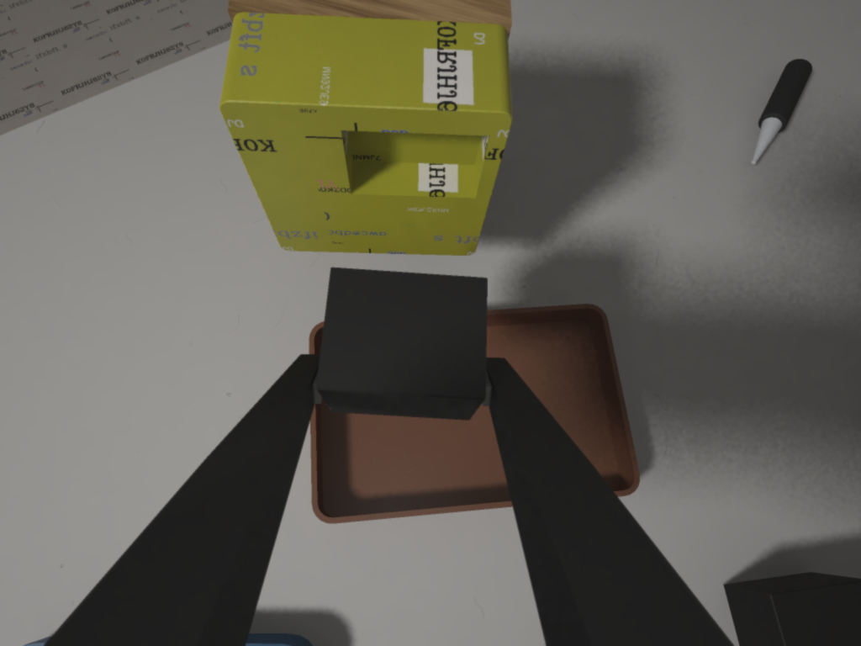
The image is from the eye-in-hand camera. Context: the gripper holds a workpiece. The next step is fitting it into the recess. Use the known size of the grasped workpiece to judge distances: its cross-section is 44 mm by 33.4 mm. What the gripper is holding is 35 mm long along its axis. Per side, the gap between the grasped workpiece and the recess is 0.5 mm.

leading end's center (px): [408, 294]
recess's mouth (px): [414, 167]
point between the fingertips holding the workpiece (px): [403, 363]
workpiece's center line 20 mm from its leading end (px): [404, 356]
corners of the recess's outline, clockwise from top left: [341, 130], [490, 136], [475, 198], [350, 194]
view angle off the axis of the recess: 55°
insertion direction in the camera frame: [0.00, -0.94, 0.33]
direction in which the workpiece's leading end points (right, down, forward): [0.05, -0.94, 0.33]
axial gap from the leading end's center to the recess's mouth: 44.5 mm
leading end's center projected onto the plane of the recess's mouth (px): [411, 171]

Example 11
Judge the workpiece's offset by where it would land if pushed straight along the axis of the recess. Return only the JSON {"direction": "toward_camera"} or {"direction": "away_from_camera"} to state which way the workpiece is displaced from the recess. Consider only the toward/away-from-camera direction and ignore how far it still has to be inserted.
{"direction": "away_from_camera"}

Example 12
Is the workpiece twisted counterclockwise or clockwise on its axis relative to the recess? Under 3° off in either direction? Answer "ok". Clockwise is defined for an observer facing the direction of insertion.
ok

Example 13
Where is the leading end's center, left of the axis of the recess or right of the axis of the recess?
left

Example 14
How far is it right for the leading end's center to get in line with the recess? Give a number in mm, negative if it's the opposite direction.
1.2
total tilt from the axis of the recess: 3°
